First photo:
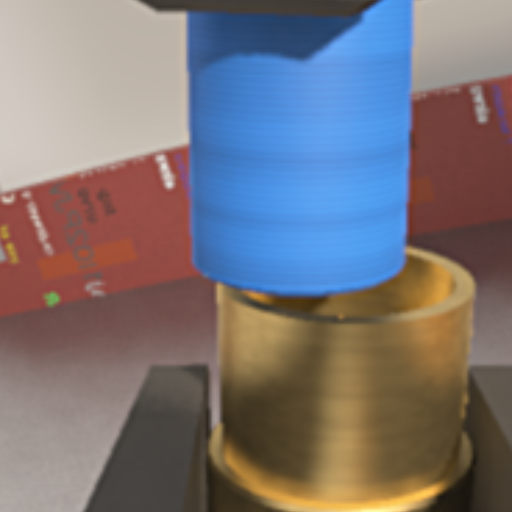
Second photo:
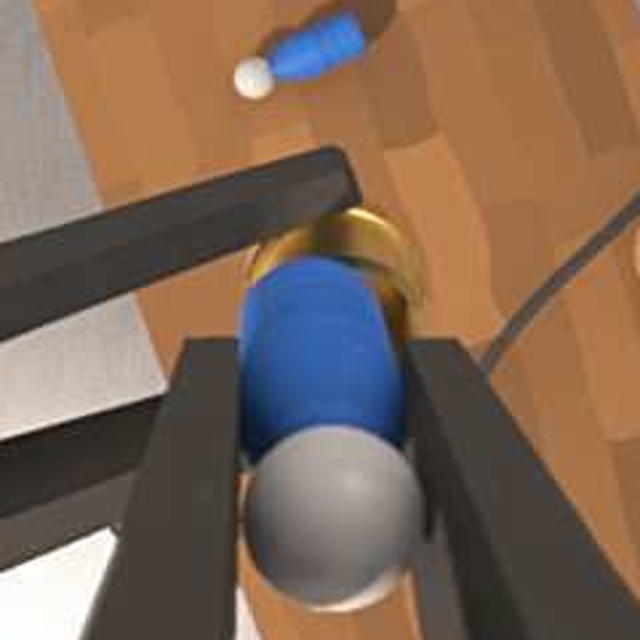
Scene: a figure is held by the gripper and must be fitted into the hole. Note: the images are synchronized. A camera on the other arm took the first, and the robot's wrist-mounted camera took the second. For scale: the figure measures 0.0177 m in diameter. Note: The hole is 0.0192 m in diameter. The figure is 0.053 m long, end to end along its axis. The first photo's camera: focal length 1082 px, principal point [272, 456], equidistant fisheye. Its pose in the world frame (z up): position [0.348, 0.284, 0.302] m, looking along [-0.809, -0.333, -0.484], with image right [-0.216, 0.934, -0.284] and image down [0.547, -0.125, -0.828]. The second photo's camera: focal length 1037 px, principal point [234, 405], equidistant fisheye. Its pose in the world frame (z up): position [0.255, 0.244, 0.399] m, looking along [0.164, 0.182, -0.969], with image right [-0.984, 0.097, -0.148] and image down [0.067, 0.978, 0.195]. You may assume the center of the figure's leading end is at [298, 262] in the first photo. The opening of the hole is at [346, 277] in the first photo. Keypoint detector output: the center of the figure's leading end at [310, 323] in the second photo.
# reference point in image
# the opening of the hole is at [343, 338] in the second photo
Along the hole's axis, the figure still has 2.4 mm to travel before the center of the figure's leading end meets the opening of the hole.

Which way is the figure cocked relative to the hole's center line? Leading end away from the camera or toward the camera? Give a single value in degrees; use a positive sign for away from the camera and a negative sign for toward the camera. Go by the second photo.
0

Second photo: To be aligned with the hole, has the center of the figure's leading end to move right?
yes

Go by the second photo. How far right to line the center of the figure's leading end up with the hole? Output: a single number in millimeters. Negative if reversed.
+4

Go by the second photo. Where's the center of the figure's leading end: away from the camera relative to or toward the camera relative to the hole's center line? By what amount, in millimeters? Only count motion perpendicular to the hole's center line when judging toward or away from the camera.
toward, 4 mm

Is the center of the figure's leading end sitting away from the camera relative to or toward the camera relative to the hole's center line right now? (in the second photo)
toward
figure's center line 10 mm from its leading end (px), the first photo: [298, 145]
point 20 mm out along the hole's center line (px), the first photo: [351, 49]
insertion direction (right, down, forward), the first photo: [0.00, 0.88, 0.48]
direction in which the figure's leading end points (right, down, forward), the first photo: [0.00, 0.88, 0.48]
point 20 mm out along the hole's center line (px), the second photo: [356, 408]
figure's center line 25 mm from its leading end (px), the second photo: [321, 414]
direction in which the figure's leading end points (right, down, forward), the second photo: [0.02, -0.44, 0.90]
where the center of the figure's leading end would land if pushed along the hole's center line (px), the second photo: [309, 316]
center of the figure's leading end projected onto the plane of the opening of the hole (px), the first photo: [297, 288]
